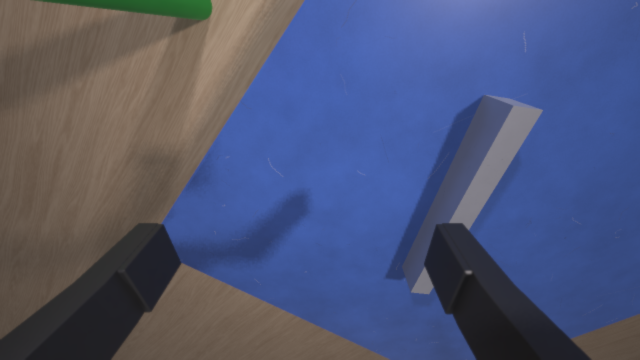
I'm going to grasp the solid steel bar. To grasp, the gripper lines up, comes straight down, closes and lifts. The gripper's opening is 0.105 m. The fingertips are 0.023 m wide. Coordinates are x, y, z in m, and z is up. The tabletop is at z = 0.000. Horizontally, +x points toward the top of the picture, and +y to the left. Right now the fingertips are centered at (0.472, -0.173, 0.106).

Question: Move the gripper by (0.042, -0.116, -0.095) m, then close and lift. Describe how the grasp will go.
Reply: It swings in the fingers, since they grip too far from its center of mass.

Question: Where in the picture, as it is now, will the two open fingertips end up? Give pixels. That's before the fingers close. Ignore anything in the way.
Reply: (406, 92) and (569, 91)

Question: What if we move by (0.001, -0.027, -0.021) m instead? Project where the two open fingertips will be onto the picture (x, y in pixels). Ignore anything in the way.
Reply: (252, 210) and (470, 210)

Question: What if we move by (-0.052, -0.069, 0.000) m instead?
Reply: (336, 316) and (540, 317)

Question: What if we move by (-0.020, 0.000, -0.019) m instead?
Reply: (205, 244) and (407, 244)

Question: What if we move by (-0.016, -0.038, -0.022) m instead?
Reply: (276, 234) and (478, 235)

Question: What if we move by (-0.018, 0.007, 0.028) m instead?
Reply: (128, 339) and (427, 341)

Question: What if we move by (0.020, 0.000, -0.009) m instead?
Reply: (169, 192) and (432, 192)

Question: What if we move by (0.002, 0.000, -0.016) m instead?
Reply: (190, 214) and (417, 214)

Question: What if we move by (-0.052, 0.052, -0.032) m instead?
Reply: (146, 264) and (309, 265)
